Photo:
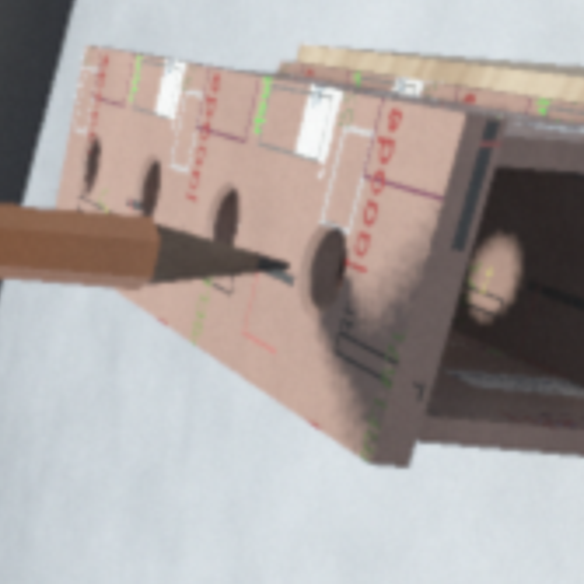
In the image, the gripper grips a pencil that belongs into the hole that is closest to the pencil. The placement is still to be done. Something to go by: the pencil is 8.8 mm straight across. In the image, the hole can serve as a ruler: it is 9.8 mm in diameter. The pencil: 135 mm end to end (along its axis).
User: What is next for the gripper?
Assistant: It's lined up and straight, so slide it straight in.
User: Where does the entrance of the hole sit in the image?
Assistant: (322, 269)
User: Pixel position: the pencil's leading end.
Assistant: (289, 266)
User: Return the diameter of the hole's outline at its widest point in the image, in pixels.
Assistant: 85 px
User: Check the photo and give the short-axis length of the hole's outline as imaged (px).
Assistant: 38 px
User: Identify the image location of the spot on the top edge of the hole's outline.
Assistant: (329, 227)
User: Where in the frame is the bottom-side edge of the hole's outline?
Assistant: (314, 311)
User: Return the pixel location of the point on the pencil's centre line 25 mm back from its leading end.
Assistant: (73, 248)
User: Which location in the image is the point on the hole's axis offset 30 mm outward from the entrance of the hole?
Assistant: (63, 247)
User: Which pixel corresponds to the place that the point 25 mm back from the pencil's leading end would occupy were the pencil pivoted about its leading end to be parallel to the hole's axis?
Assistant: (73, 248)
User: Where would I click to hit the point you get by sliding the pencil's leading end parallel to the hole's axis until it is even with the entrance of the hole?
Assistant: (320, 268)
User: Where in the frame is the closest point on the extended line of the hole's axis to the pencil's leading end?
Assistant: (290, 266)
